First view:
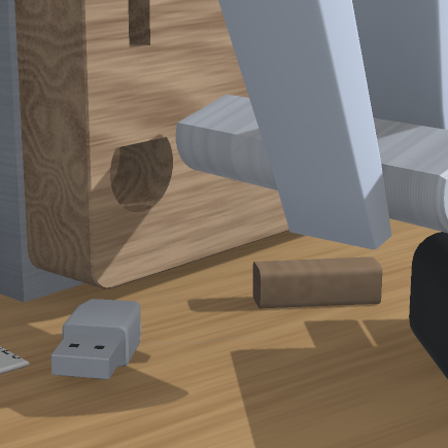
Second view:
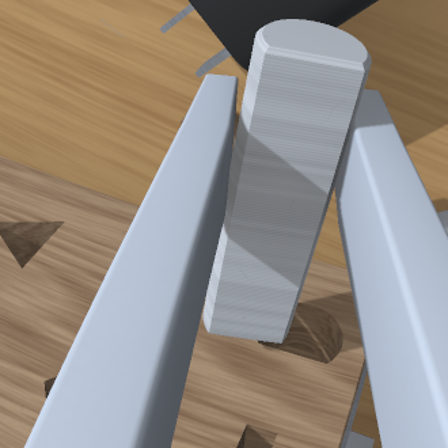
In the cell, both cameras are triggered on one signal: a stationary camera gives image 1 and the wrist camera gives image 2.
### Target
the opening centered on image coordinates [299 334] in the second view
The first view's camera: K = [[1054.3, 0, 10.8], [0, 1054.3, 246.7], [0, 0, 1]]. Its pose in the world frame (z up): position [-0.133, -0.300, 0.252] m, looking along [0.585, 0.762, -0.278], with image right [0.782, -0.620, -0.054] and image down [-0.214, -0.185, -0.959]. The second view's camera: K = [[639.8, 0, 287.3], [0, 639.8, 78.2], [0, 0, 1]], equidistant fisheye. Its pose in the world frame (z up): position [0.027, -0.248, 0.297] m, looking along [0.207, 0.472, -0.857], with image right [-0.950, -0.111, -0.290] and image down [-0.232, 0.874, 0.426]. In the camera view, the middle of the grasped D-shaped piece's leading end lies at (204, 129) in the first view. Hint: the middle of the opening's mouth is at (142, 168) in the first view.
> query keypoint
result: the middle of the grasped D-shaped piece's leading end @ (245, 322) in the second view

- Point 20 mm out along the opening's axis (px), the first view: (207, 180)
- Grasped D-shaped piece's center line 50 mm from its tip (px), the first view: (384, 165)
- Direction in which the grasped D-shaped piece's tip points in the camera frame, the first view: [-0.55, -0.23, 0.80]
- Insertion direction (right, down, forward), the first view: [-0.62, -0.19, 0.76]
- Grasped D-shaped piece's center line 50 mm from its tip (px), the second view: (291, 140)
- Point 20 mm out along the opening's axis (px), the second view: (311, 278)
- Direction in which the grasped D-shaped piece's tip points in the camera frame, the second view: [-0.20, 0.86, 0.46]
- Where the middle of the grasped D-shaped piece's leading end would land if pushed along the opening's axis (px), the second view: (243, 346)
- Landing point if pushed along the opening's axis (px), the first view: (175, 125)
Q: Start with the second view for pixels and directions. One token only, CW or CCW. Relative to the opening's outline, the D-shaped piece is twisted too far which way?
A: CCW
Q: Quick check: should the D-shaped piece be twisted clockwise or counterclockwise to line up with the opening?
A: clockwise
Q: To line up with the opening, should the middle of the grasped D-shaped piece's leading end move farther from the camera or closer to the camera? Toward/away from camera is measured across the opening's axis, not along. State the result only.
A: Farther
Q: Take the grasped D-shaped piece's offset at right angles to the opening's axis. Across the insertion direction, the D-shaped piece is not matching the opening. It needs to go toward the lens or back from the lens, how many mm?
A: Back from the lens, 6.2 mm.
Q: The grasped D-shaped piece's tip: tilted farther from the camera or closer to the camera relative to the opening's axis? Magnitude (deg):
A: Closer, 1°
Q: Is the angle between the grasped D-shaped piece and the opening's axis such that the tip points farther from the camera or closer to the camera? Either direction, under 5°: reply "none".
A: none
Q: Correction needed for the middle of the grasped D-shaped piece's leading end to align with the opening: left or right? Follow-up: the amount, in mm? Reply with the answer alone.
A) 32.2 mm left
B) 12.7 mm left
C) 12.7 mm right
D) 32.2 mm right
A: C
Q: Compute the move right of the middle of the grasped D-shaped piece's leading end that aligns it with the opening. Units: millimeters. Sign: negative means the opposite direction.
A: +12.7
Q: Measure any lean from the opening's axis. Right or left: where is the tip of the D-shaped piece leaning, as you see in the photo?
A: left
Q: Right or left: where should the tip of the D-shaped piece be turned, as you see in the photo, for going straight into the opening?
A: right
